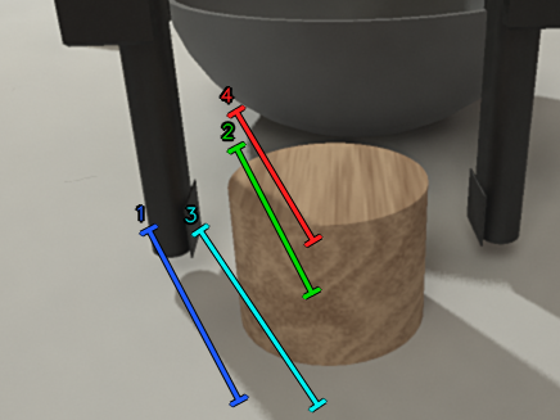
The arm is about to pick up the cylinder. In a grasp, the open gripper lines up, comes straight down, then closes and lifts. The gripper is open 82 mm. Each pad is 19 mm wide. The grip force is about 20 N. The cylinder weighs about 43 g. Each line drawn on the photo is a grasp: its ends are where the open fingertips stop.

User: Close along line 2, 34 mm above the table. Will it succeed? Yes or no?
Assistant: Yes
